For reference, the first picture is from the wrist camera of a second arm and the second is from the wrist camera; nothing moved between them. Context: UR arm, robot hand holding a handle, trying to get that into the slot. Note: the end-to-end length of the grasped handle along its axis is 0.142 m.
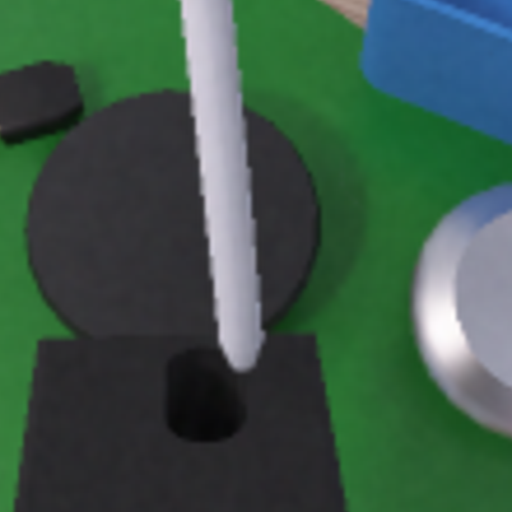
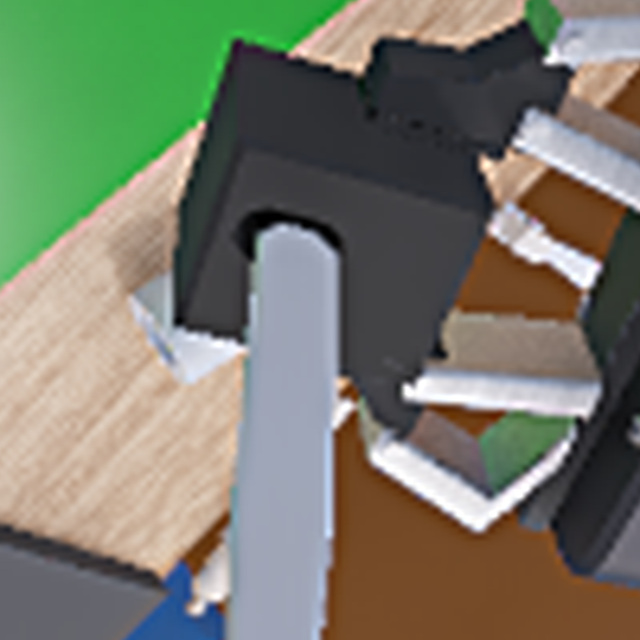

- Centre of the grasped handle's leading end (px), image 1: [241, 351]
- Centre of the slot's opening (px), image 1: [203, 392]
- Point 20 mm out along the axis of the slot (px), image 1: [203, 244]
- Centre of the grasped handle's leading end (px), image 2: [297, 236]
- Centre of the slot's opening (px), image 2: [288, 242]
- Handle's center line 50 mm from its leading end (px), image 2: [283, 473]
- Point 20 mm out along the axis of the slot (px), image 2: [296, 314]
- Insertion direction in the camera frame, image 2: [0.01, -0.57, 0.82]
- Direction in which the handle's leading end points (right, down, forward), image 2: [0.09, -0.62, 0.78]
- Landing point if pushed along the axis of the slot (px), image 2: [295, 217]
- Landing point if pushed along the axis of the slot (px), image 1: [240, 389]
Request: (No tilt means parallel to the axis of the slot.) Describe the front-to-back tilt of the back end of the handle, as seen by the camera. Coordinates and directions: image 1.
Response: Leaning away from the camera
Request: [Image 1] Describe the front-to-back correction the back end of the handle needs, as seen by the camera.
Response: Leaning toward the camera
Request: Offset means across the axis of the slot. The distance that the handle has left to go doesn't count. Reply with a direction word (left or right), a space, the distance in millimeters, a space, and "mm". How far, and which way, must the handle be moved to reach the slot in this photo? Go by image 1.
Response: left 4 mm
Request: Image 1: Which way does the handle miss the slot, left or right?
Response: right
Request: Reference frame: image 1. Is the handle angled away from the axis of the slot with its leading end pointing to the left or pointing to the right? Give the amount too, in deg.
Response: Right, 6°
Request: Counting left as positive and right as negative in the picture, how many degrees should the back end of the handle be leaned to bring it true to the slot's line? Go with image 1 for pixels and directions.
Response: -6°
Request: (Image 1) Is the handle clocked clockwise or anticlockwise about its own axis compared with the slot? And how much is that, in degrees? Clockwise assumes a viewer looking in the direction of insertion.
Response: 0°
